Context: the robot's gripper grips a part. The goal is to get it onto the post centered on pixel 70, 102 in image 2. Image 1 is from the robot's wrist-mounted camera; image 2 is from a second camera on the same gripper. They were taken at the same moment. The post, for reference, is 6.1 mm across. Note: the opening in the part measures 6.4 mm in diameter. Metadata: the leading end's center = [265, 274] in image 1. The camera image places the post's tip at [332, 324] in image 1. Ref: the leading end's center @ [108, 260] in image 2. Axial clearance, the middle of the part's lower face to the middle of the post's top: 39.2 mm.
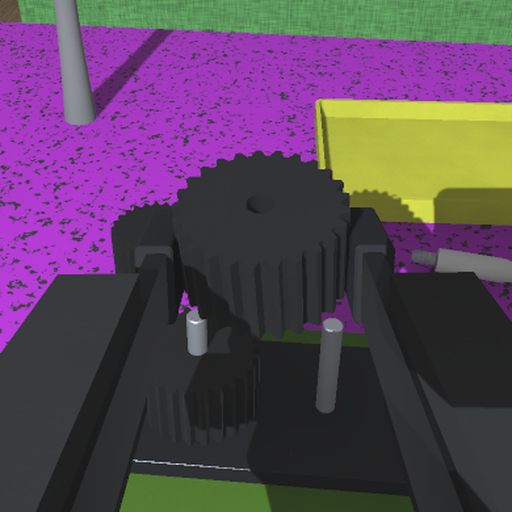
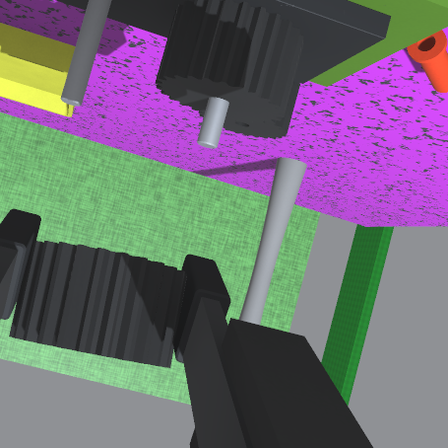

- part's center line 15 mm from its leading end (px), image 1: [262, 228]
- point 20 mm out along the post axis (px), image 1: [337, 271]
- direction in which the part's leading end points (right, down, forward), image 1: [0.07, 0.76, 0.64]
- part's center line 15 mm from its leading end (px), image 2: [96, 322]
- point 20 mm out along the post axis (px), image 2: [50, 171]
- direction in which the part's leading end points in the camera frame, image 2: [0.19, -0.97, 0.17]
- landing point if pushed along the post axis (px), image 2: [152, 105]
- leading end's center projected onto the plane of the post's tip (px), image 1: [262, 389]
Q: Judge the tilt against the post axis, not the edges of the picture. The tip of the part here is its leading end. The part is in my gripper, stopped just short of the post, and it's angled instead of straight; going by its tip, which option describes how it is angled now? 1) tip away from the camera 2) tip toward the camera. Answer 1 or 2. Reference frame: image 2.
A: 1
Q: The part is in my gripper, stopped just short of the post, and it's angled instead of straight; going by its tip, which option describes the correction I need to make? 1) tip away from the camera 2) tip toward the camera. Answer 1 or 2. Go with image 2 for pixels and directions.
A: 2
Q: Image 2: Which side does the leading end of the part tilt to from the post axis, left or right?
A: left
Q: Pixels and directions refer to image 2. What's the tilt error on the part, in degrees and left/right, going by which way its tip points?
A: 4° left
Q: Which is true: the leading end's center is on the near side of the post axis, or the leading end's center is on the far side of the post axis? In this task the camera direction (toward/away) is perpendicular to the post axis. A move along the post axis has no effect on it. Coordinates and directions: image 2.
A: near side
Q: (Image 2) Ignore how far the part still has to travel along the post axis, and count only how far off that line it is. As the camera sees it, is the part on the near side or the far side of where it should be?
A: the near side
